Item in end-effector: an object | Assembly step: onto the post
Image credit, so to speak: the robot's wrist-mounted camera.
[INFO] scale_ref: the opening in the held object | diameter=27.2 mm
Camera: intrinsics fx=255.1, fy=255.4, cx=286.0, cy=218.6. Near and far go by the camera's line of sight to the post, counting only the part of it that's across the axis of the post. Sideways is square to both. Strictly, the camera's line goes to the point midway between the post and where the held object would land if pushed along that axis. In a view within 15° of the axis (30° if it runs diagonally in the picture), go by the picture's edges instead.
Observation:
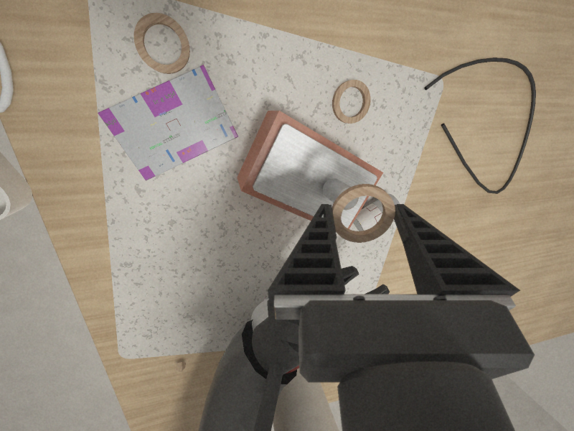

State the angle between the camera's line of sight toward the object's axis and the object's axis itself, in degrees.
30°

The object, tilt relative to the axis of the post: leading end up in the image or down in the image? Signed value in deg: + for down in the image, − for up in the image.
-12

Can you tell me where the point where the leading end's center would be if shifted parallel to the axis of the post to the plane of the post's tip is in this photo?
[339, 197]

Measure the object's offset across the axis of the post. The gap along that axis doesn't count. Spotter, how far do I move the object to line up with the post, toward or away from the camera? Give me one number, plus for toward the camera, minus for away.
-7.8 mm

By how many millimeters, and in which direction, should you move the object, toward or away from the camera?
7.8 mm away from the camera

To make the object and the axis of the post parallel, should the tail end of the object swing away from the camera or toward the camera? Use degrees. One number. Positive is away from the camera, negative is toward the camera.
9

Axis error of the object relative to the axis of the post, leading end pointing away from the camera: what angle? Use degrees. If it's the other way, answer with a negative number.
9

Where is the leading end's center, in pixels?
[361, 212]

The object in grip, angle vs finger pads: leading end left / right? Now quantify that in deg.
Can't tell exactly from this view: probably between 21° left and 9° right. A closer look or another angle would help.

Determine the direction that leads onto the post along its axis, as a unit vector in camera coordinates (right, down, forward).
[-0.25, -0.37, 0.89]

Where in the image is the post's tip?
[349, 199]

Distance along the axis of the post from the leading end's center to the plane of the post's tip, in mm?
31.4 mm

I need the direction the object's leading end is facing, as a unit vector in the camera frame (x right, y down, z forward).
[0.00, -0.46, 0.89]

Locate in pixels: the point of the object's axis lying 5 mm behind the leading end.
[363, 216]
